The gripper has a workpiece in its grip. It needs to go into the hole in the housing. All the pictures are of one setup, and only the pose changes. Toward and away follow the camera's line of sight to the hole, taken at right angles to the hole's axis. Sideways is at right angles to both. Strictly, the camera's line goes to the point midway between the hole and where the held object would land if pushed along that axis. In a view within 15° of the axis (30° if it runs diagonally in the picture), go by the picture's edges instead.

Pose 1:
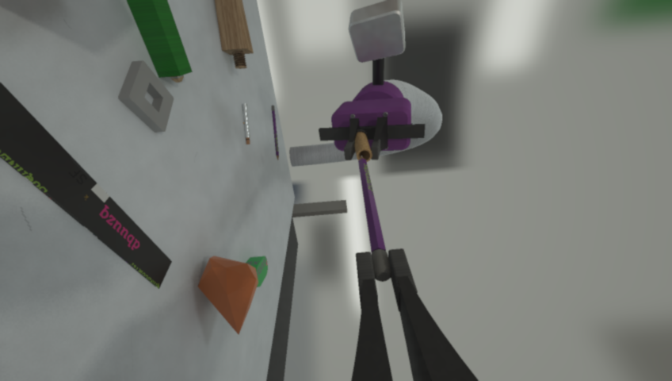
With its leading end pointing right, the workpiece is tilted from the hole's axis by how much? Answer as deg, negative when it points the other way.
1
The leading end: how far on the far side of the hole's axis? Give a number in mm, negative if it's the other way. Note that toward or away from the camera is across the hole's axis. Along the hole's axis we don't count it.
-4.8
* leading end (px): [361, 156]
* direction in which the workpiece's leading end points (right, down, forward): [0.02, -0.49, 0.87]

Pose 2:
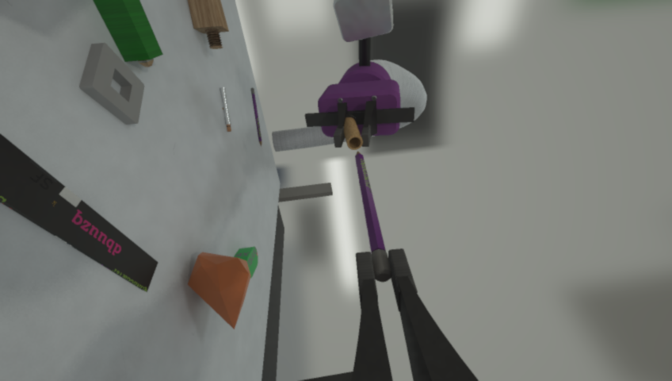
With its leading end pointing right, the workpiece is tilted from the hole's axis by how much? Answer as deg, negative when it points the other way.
3
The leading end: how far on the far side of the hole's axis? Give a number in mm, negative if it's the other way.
2.9
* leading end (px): [357, 151]
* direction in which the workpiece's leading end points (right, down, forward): [0.00, -0.53, 0.85]

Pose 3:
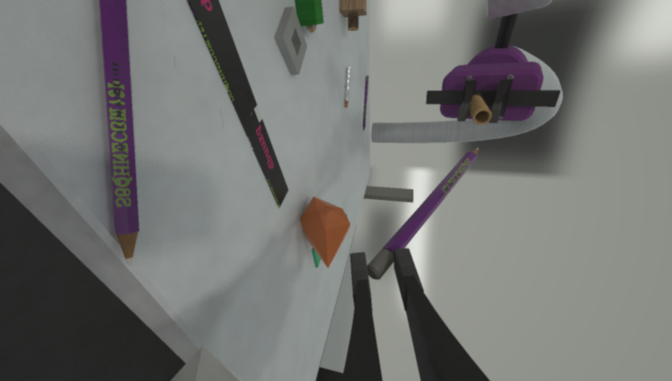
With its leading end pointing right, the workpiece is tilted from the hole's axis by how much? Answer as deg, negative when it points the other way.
22
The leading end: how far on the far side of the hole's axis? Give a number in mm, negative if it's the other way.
0.5
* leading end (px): [477, 148]
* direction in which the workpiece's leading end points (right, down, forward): [0.66, -0.49, 0.57]

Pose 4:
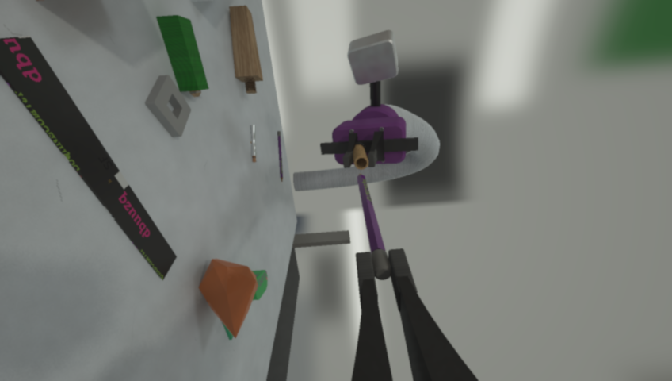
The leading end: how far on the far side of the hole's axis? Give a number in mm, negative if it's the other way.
0.8
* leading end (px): [359, 173]
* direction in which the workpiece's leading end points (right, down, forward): [0.02, -0.37, 0.93]

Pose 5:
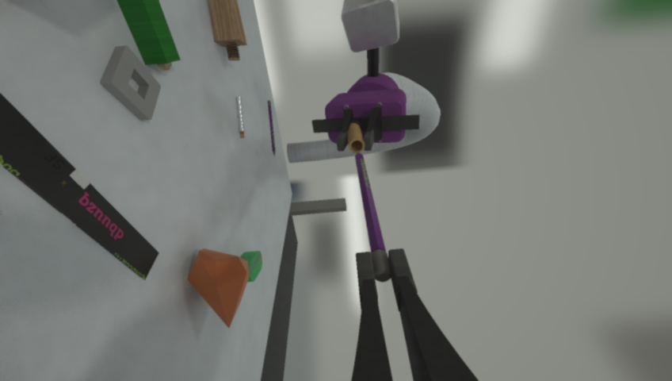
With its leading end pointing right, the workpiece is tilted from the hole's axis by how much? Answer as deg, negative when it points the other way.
0
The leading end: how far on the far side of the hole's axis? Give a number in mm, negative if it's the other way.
0.0
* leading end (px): [357, 151]
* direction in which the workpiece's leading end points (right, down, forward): [0.00, -0.53, 0.85]

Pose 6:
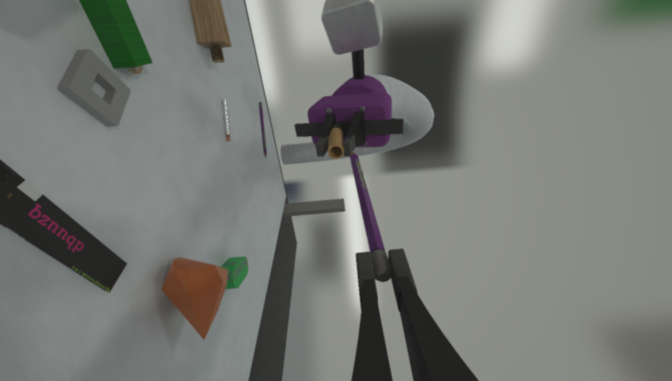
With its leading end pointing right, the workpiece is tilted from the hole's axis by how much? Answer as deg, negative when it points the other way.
-2
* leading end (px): [352, 151]
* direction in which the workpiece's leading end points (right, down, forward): [-0.04, -0.52, 0.85]

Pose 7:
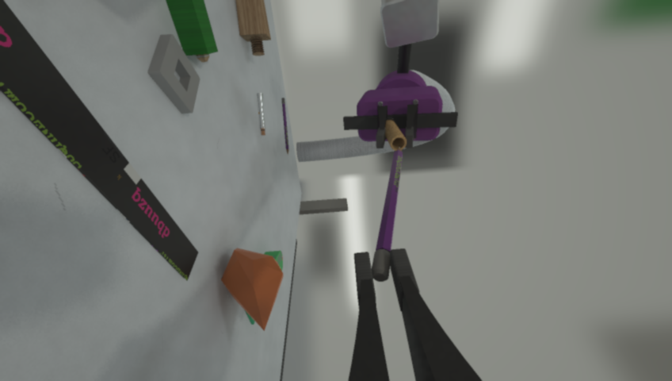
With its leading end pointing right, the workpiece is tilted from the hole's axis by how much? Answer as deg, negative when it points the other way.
14
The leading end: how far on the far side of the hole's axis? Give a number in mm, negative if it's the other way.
-1.0
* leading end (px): [399, 147]
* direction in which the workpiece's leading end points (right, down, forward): [0.27, -0.54, 0.80]
